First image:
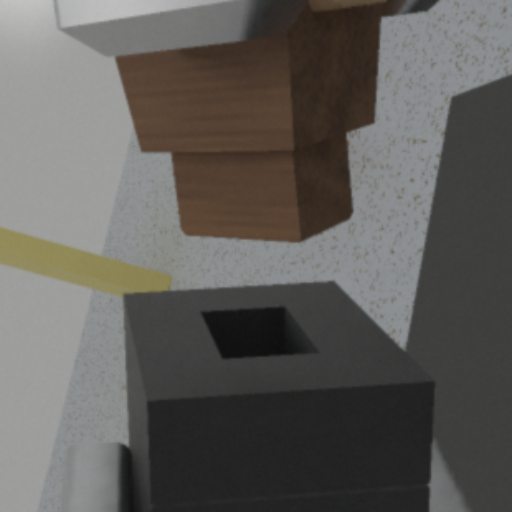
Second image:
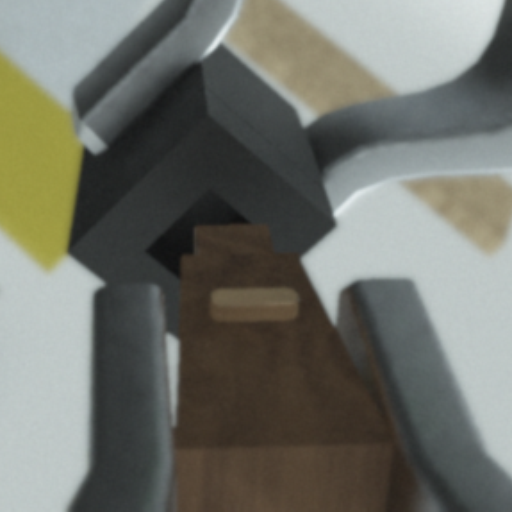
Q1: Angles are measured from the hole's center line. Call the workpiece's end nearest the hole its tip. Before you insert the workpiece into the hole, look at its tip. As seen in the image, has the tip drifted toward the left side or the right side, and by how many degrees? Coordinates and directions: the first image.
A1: The right side, 6 degrees

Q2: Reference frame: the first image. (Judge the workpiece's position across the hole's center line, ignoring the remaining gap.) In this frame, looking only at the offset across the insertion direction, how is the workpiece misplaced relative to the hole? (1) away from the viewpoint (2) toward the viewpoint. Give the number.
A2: 2

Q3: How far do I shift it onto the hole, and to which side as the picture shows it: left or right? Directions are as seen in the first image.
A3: 0.7 mm to the left
